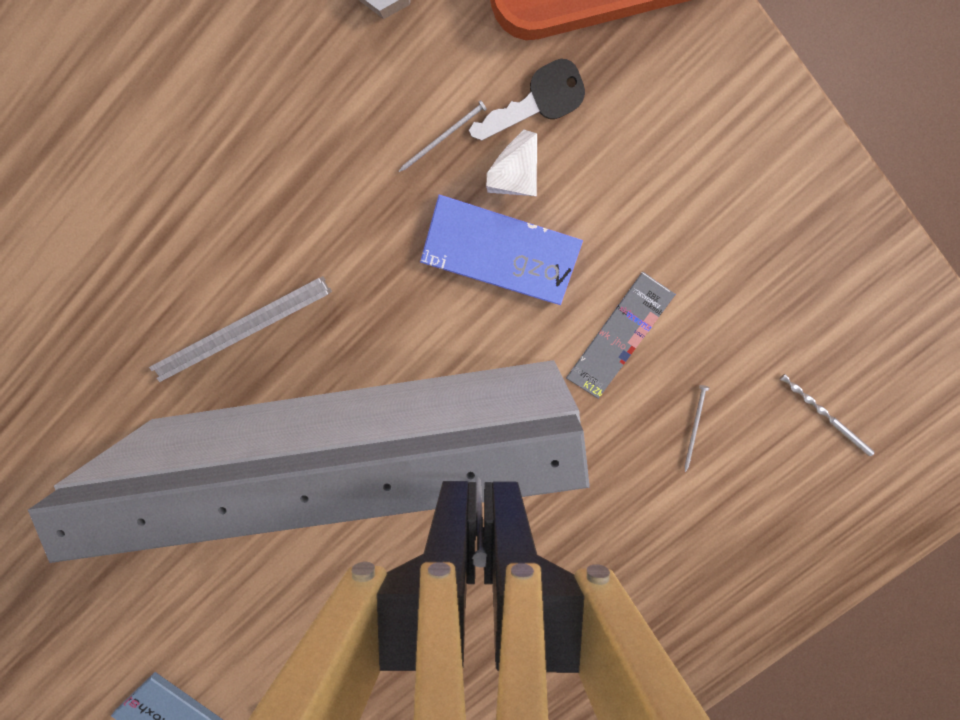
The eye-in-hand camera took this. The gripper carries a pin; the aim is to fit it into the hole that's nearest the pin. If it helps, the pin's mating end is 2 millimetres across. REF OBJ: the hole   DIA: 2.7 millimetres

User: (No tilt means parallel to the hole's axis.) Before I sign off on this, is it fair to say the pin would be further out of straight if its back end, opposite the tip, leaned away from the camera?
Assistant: Yes

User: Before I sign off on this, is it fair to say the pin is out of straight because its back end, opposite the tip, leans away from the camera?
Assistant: Yes

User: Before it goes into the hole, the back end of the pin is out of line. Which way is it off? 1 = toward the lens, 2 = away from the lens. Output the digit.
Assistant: 2

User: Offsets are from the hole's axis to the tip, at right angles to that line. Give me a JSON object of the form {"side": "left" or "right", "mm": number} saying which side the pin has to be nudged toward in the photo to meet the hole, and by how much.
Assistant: {"side": "left", "mm": 2.2}

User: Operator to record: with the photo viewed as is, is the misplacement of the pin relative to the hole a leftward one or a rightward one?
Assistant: Rightward

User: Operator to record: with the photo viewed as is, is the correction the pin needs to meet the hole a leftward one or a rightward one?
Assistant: Leftward
